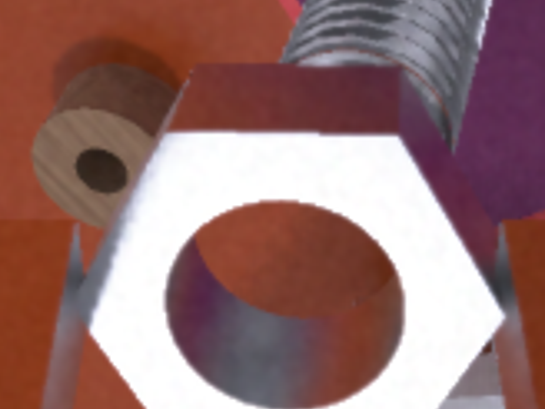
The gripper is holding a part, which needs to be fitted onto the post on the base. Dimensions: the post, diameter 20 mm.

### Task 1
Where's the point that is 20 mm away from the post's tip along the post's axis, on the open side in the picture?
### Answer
[311, 267]
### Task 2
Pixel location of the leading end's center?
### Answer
[300, 223]
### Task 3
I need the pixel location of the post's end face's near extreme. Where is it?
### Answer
[380, 65]
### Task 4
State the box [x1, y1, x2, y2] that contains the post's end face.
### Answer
[264, 59, 445, 214]
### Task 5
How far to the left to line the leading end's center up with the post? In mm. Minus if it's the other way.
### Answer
-2.2
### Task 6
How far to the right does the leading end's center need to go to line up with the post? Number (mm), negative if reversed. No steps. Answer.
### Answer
2.2
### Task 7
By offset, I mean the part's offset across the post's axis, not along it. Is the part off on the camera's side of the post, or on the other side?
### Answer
the other side
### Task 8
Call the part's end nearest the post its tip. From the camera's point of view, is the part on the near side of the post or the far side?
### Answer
The far side.
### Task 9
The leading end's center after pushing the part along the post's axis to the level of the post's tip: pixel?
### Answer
[320, 169]
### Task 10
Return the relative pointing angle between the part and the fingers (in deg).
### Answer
13 deg
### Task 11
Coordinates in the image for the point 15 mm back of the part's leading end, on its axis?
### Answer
[286, 299]
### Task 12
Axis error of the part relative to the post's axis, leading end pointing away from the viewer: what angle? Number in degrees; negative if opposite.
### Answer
13
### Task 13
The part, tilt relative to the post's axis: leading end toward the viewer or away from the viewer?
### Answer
away
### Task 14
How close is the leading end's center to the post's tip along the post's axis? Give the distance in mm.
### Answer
9.1 mm
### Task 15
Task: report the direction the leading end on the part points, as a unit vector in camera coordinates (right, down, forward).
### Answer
[0.09, -0.48, 0.87]
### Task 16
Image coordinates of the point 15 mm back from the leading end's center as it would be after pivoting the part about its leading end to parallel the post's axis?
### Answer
[263, 325]
